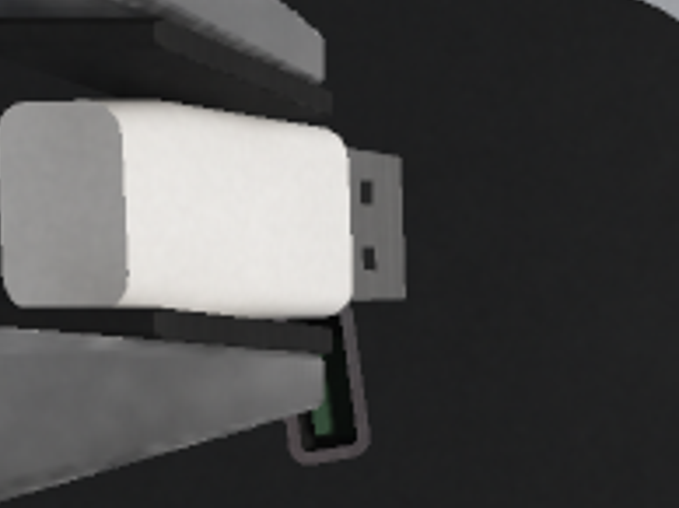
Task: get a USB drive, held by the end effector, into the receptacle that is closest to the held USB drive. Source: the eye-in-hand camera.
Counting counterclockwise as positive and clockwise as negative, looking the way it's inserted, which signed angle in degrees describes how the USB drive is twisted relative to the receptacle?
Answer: -10°
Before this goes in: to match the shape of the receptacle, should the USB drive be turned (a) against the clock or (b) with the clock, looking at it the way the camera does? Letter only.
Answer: a
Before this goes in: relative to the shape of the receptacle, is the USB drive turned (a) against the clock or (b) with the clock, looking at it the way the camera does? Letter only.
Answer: b
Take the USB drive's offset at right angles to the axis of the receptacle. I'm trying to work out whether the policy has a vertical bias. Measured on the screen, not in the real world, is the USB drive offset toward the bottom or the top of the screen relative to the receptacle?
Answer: Top
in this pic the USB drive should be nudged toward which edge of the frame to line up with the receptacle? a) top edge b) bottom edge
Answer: b
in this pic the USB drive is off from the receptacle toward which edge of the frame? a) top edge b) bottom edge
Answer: a
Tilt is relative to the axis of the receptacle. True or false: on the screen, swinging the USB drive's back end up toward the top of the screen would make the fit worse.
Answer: False
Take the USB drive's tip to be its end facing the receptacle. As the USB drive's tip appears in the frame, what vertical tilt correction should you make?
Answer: Tip tilted down
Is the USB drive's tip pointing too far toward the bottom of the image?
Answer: No
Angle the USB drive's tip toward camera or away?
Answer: away
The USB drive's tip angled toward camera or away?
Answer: toward
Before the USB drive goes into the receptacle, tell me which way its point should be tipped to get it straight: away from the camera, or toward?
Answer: Away
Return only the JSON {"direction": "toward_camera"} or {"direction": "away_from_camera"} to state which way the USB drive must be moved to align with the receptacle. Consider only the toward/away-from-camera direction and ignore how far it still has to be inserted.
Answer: {"direction": "away_from_camera"}
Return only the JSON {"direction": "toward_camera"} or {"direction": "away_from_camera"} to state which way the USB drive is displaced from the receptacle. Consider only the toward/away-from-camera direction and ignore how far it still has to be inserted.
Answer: {"direction": "toward_camera"}
